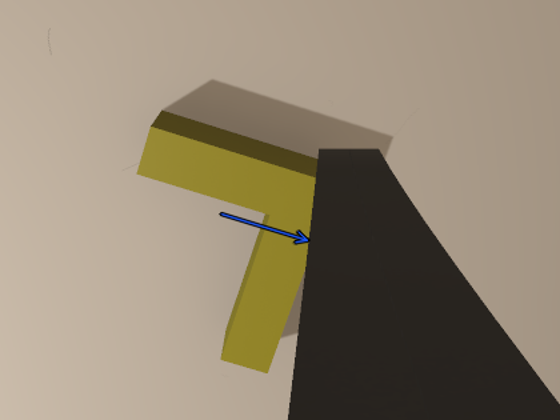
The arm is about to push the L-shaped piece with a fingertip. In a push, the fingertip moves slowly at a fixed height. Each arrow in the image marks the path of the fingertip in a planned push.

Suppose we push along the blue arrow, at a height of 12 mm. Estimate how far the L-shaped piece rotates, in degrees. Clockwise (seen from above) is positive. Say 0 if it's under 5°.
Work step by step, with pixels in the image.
The push goes from (221, 214) to (307, 240).
In the image, it goes mostly right.
The center of mass is at (253, 223).
The push's line passes through the center of mass.
Pushing right, through the center of mass, slides it with almost no turn.
Answer: 0
